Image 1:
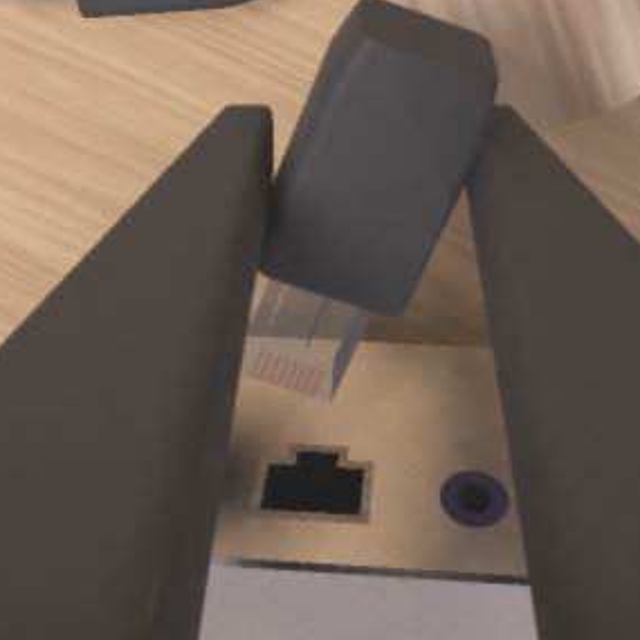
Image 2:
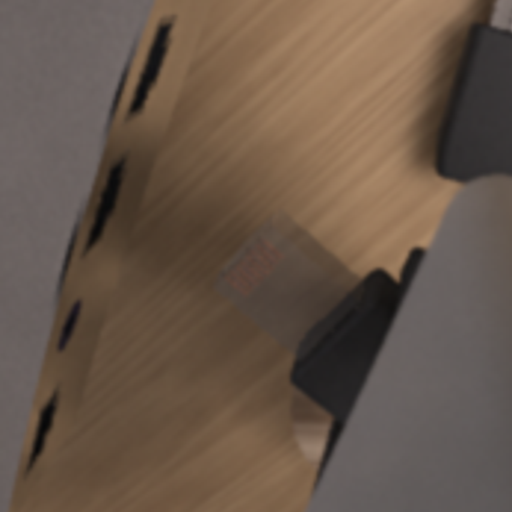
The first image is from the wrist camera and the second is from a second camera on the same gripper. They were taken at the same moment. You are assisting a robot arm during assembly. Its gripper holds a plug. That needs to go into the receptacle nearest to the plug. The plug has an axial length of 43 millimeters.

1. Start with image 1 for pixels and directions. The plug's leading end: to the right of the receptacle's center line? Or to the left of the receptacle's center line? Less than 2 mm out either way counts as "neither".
Left
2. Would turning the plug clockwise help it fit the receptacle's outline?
Yes.
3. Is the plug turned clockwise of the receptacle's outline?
No.
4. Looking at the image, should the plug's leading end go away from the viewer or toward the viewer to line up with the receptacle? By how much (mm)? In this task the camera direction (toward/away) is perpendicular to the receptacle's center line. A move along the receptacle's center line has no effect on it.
2.4 mm away
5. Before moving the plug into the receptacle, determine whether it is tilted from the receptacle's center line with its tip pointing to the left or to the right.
Left
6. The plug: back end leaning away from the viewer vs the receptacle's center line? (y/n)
No
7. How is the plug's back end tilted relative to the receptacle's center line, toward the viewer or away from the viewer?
Toward
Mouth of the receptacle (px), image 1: (313,488)
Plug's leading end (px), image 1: (282,367)
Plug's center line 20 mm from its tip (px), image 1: (345,224)
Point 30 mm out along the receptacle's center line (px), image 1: (309,272)
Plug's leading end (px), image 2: (245,246)
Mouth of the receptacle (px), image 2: (105,203)
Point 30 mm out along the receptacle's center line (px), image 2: (316,286)
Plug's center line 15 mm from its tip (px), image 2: (333,321)
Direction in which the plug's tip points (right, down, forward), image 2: [-0.73, -0.67, -0.16]
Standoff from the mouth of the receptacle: 19.6 mm
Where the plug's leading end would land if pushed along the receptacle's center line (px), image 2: (104,189)
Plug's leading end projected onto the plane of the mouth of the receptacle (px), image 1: (286,507)
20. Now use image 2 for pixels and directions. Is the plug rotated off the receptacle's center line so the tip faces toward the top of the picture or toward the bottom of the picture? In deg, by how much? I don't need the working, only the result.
20° up
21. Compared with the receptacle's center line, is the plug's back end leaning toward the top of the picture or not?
No
